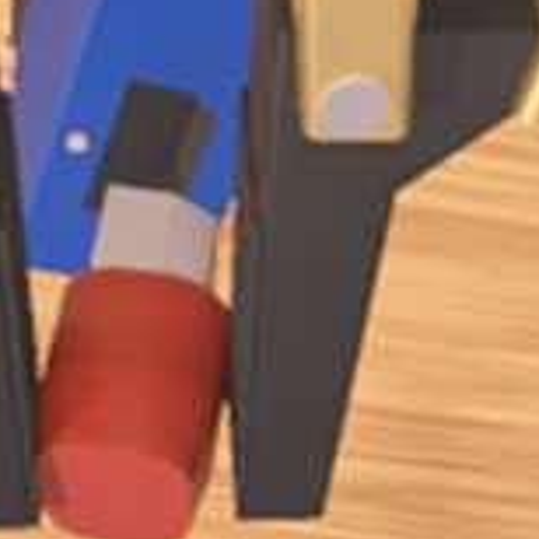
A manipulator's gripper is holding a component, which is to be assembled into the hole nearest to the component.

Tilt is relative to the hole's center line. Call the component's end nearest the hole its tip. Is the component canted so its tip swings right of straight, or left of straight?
Right
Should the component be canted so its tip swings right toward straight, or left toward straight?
Left
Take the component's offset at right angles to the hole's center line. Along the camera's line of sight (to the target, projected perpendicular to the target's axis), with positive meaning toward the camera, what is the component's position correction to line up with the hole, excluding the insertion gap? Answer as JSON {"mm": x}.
{"mm": -2}
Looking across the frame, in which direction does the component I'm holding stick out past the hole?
To the right.
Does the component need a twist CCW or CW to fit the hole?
It needs a 17° twist CW.
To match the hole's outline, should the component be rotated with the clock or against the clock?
with
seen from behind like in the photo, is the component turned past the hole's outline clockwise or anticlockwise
anticlockwise
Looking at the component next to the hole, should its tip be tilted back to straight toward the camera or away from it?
Its tip should be tilted back away from the camera.
